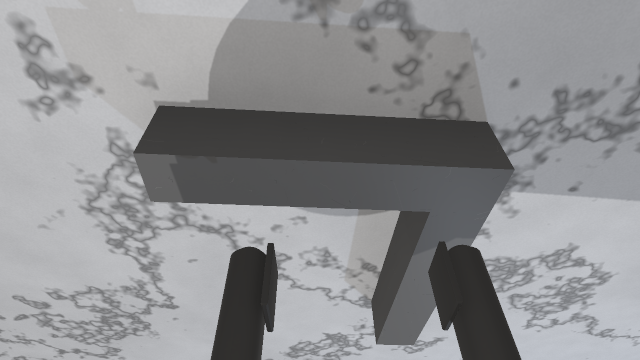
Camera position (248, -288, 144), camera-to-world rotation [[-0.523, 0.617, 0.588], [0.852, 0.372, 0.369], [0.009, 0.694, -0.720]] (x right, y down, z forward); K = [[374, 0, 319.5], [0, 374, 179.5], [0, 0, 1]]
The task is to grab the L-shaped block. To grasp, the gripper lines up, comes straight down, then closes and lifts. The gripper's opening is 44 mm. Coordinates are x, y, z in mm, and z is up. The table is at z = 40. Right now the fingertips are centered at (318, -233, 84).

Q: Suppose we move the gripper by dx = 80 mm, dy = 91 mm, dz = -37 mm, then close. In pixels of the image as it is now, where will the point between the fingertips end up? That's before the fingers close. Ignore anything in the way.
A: (399, 319)

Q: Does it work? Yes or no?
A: No

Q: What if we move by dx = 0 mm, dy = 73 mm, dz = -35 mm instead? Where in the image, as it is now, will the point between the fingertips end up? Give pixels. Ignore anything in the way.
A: (489, 238)

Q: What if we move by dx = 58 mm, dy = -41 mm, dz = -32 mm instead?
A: (179, 230)
